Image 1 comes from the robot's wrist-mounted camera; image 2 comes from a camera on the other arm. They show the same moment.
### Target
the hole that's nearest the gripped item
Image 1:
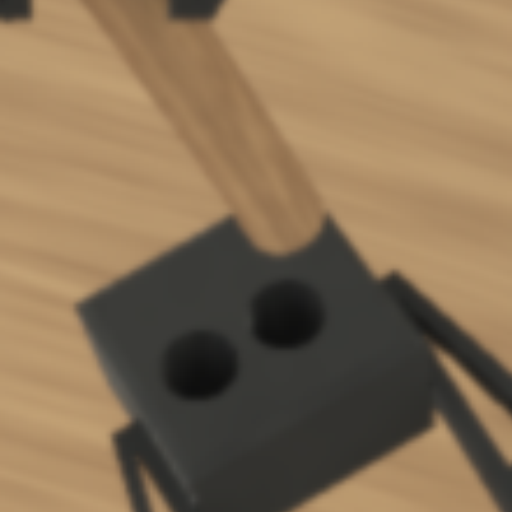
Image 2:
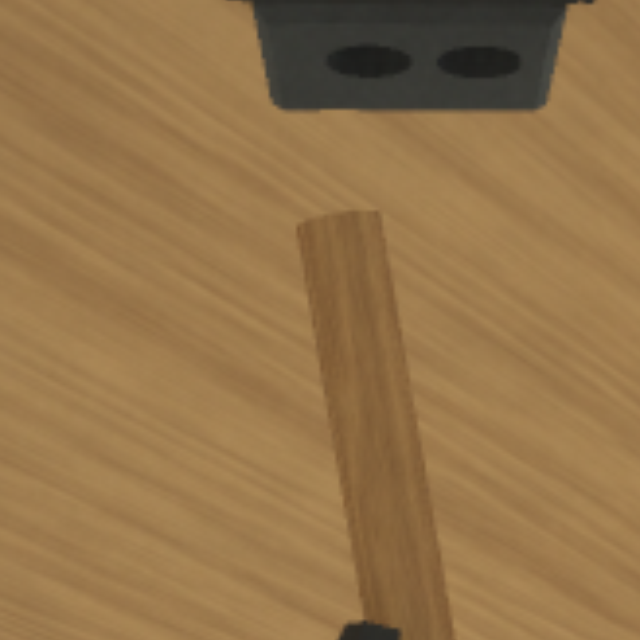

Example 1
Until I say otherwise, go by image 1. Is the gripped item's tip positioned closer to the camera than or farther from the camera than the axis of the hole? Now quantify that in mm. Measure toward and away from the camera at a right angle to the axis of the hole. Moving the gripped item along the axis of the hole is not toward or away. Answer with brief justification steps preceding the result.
Image 1: tip at x=286, y=218, hole at x=286, y=314
Image 2: tip at x=338, y=220, hole at x=368, y=61
Let g be the gap along the axis, d the offset away from image 1's camera, and s the offset to the right in image 1
s ≈ 2.5 mm
In image 1 it looks 10.4 mm out along the axis: 0.49 g + 0.87 d - 0.01 s = 10.4
In image 2 it looks 16.8 mm out along the axis: 0.93 g + 0.35 d - 0.11 s = 16.8
Solving: g = 17.6 mm, d = 2.1 mm
So: farther, 2.1 mm
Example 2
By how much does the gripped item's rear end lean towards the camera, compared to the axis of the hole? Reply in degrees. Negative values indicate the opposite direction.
-4
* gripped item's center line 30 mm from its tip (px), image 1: x=184, y=66
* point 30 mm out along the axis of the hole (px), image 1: x=252, y=179
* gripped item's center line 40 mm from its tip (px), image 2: x=403, y=594
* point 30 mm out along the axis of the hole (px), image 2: x=365, y=332
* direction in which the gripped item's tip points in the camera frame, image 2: [-0.17, -0.98, -0.03]
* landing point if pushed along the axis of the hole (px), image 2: x=341, y=65
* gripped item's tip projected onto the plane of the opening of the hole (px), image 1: x=303, y=294
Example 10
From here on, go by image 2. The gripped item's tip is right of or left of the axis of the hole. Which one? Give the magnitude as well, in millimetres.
left, 3.0 mm
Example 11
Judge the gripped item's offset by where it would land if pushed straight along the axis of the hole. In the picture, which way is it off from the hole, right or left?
left
